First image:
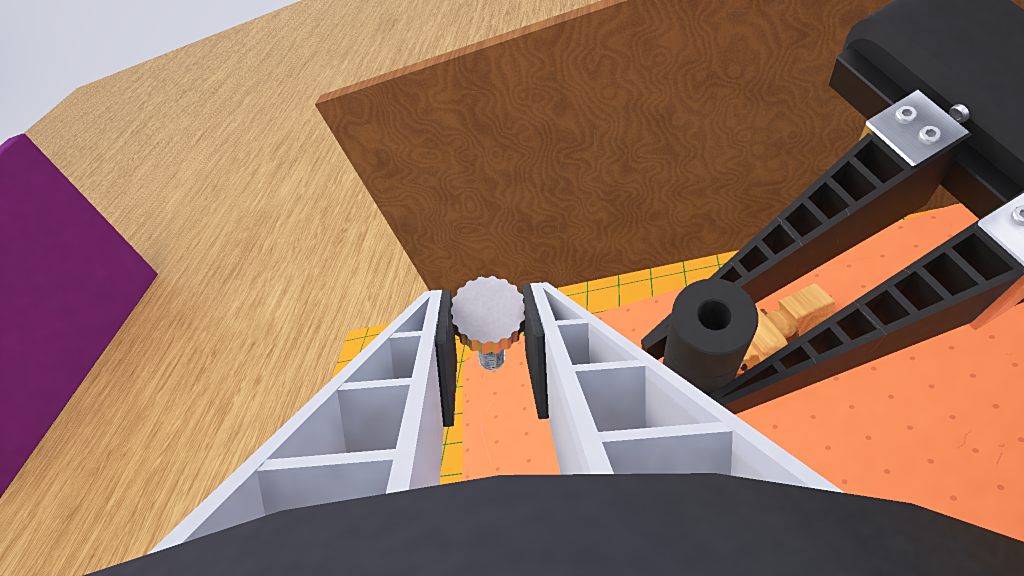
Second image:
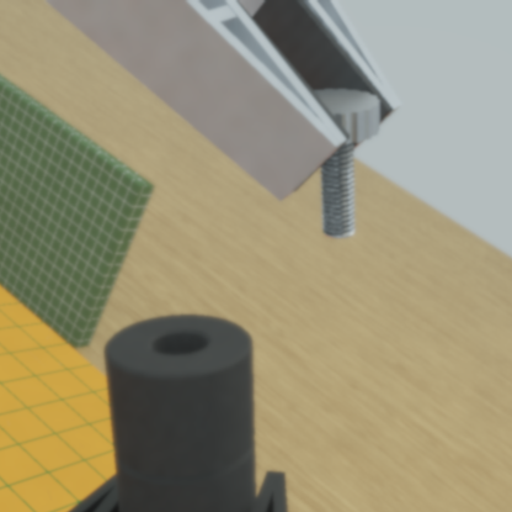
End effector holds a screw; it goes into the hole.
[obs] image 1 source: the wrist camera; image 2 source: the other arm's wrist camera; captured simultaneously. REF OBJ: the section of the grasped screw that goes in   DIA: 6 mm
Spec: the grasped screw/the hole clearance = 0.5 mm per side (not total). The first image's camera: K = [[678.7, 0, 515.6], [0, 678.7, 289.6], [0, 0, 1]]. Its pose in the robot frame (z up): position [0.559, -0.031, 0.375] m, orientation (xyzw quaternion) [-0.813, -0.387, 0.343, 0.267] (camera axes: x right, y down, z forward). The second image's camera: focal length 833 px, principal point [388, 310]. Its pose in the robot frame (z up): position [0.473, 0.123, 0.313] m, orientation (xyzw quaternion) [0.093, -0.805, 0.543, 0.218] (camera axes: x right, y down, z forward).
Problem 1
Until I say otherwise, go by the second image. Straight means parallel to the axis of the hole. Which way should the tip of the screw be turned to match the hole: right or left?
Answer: Left
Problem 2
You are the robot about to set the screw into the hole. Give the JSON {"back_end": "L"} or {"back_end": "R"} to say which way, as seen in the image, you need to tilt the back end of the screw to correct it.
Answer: {"back_end": "R"}
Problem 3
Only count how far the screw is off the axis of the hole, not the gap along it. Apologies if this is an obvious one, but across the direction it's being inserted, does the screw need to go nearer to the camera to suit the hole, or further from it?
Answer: nearer
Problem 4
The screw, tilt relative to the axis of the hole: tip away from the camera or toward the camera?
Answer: away
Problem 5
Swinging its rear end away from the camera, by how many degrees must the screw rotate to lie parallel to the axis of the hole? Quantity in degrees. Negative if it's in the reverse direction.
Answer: +7
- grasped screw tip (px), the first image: [491, 358]
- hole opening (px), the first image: [714, 314]
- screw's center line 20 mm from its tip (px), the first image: [488, 317]
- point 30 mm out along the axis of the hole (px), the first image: [737, 244]
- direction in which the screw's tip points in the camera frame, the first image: [0.00, 0.49, 0.87]
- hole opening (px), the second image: [179, 341]
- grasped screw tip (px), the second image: [338, 232]
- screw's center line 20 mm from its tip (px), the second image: [336, 122]
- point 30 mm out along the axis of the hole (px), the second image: [164, 99]
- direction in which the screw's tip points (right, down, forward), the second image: [-0.01, 0.86, 0.51]
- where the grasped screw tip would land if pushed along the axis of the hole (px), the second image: [338, 234]
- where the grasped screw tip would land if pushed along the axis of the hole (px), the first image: [492, 359]
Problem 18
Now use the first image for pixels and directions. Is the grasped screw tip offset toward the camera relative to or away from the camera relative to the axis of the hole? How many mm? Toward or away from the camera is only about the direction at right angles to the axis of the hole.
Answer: toward, 9.2 mm
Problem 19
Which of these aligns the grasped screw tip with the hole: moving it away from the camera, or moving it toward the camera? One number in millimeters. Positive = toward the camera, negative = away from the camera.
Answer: -9.2
